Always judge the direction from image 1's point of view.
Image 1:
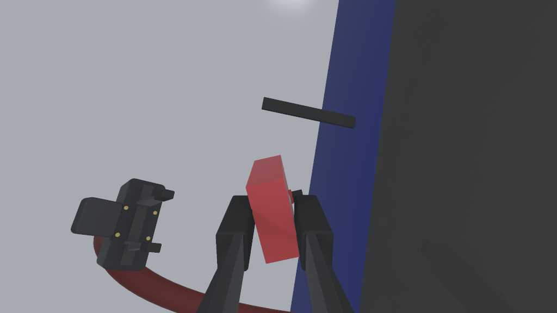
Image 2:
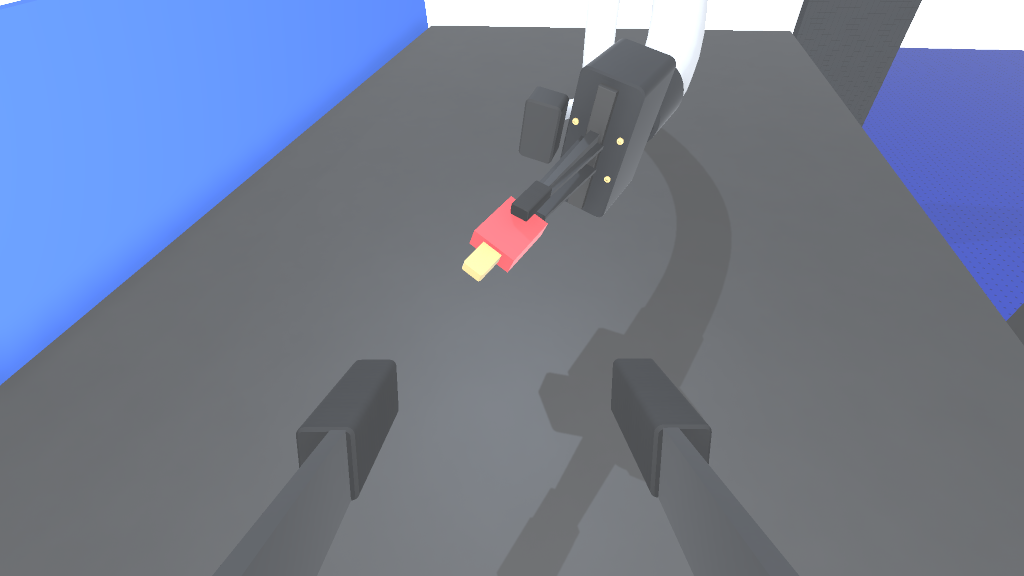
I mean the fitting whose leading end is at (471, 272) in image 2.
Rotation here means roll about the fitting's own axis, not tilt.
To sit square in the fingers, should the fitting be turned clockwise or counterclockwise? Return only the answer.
Clockwise

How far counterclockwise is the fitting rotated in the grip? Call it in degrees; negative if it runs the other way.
13
